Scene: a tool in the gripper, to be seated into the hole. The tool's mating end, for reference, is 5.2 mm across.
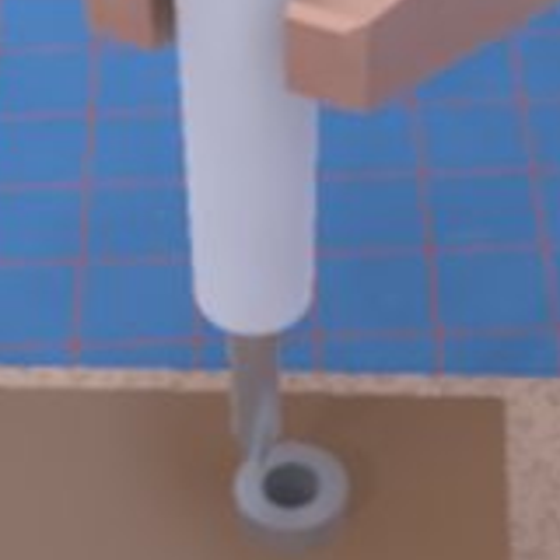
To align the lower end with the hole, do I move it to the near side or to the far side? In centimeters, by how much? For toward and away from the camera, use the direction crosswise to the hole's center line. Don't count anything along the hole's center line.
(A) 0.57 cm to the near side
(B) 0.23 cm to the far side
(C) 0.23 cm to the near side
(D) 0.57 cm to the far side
C
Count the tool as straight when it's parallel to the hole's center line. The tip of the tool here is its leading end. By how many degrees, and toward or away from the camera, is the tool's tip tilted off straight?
5 degrees, away from the camera.
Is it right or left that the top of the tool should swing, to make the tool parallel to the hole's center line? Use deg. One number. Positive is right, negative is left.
-2
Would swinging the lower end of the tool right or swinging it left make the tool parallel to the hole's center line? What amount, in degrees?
2° right
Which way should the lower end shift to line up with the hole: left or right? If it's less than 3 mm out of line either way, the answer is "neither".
right
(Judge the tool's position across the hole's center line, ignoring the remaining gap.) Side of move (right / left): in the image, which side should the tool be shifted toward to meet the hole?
Right
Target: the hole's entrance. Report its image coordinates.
(291, 485)
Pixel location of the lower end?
(257, 470)
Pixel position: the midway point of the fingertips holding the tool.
(216, 34)
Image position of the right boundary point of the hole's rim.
(321, 483)
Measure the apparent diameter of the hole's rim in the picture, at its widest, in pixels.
60
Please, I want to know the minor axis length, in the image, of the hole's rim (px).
46
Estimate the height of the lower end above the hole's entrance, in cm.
0.02
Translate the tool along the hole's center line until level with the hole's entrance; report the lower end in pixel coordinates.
(257, 472)
